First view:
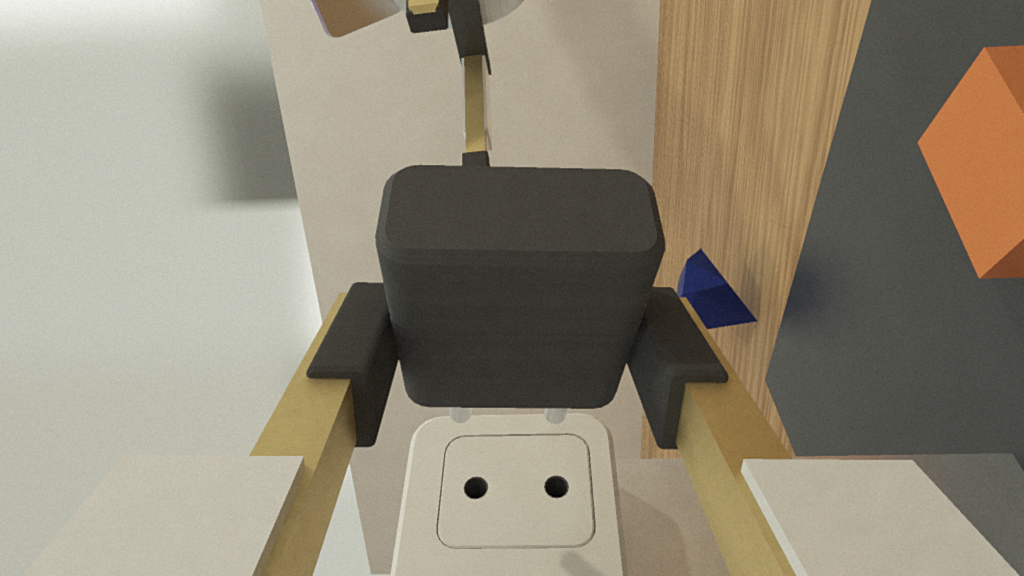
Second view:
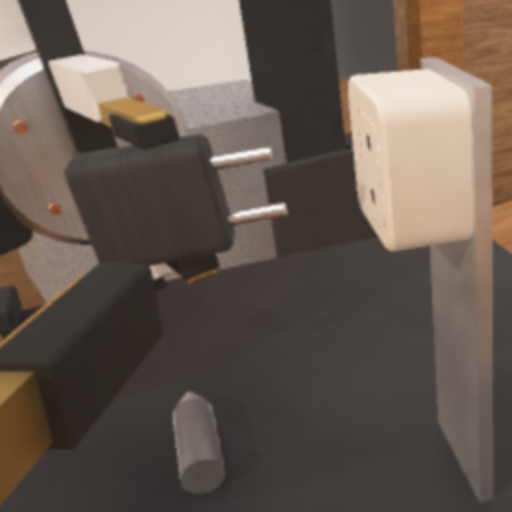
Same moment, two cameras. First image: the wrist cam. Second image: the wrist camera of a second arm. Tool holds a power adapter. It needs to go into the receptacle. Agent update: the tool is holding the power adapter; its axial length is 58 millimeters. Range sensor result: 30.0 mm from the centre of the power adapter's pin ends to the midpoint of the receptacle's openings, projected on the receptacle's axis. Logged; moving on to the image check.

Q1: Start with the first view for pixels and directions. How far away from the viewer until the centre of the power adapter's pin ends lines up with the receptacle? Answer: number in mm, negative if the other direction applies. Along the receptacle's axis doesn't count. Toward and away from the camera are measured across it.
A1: 0.1
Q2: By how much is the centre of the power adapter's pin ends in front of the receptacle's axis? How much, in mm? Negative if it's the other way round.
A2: 0.1
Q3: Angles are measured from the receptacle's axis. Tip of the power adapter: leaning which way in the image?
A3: Left
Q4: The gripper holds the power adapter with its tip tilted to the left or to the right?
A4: The tip is tilted to the left.
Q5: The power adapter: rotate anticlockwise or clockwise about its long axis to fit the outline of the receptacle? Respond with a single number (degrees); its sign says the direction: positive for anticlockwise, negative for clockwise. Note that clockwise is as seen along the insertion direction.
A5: -1
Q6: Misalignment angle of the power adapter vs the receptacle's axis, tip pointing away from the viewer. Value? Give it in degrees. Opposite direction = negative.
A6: 8
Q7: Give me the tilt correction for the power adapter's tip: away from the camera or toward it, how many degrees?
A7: Toward the camera, 8°
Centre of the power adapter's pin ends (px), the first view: (507, 414)
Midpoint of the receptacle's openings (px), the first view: (516, 487)
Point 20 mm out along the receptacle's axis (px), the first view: (510, 441)
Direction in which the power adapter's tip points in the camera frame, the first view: [-0.03, 0.62, 0.78]
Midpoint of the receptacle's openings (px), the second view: (370, 170)
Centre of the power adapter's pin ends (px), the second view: (279, 181)
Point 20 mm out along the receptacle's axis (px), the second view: (310, 177)
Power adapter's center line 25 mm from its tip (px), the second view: (199, 195)
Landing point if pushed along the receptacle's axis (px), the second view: (370, 169)
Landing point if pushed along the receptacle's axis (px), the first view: (515, 487)
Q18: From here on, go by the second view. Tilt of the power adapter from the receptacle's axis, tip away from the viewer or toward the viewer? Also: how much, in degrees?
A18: 9° toward
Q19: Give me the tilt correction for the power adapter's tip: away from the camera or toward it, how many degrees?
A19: Away from the camera, 9°
